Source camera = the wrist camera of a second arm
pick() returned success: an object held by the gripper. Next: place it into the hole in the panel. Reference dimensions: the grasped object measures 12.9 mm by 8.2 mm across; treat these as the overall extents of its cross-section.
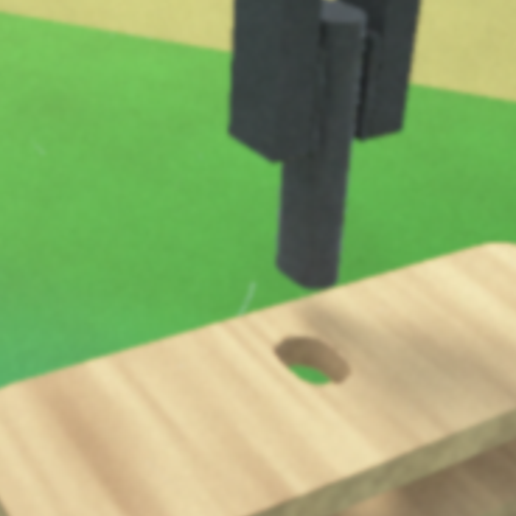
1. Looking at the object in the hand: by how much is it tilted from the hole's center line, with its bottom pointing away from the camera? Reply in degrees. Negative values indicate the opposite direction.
1

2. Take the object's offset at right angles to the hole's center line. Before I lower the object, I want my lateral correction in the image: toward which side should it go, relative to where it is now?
The right.

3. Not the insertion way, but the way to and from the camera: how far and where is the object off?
15 mm too far from the camera

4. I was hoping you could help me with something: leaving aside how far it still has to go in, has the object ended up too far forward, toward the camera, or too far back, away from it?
back

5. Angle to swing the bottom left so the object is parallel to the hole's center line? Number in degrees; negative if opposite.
1

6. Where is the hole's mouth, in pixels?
(312,358)

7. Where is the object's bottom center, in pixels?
(306,271)

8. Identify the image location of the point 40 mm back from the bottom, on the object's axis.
(325,47)

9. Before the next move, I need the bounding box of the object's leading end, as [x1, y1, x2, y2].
[275, 253, 338, 290]

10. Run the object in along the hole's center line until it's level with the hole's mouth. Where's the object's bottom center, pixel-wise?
(302,308)

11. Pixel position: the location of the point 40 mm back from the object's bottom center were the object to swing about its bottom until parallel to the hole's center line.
(328,46)
